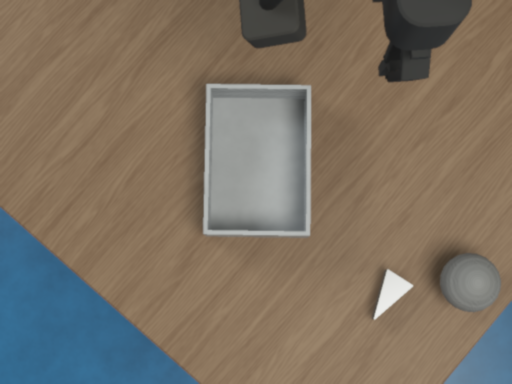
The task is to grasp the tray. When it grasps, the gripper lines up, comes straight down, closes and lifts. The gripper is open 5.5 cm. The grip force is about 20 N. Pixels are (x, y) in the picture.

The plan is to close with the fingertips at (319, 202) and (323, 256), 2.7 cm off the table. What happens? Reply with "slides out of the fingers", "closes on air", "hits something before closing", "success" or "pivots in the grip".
closes on air
